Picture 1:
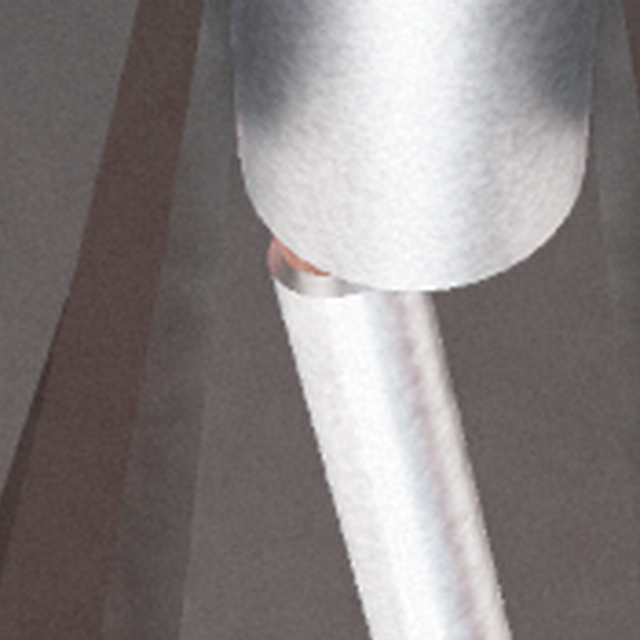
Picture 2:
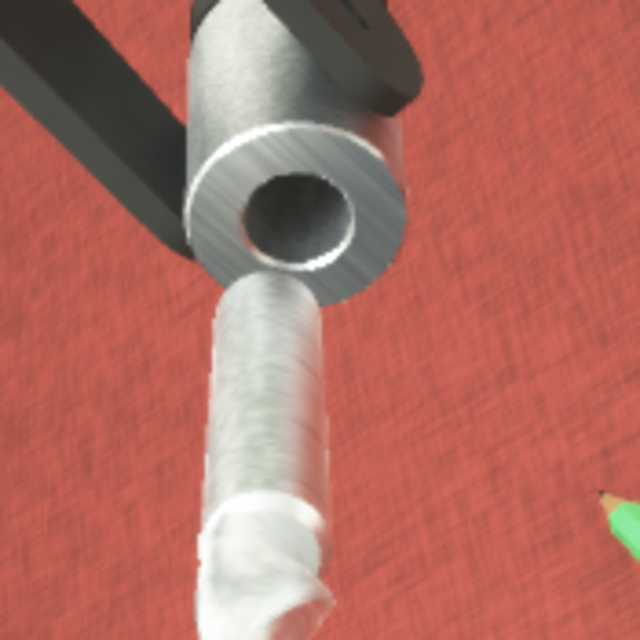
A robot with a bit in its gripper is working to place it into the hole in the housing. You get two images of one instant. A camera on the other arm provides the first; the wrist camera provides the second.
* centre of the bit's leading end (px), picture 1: [339, 232]
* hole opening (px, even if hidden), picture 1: [413, 147]
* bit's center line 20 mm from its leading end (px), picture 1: [394, 452]
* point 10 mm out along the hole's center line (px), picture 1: [413, 246]
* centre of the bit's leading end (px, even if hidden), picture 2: [268, 318]
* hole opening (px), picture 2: [297, 222]
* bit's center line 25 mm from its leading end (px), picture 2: [267, 427]
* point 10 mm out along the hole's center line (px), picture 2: [299, 284]
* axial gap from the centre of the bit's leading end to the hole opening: 0.0098 m
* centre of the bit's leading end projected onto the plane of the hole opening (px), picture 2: [266, 256]
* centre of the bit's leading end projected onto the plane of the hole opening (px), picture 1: [335, 136]
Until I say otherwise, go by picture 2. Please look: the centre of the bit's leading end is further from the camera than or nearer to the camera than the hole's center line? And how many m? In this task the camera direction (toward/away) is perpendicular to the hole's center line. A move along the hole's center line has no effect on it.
0.0038 m further
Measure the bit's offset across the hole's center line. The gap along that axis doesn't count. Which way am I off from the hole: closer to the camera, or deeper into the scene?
Deeper into the scene.
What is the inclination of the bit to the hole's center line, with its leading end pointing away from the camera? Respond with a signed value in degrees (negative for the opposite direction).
15.7
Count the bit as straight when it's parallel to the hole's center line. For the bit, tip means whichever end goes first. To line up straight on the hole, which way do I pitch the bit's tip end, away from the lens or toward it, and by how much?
Toward the lens, 15.7°
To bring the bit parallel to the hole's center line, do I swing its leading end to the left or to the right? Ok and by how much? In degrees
0.4° left
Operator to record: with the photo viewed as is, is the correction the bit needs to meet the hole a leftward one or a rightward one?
Rightward
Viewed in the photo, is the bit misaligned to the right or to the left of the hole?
Left
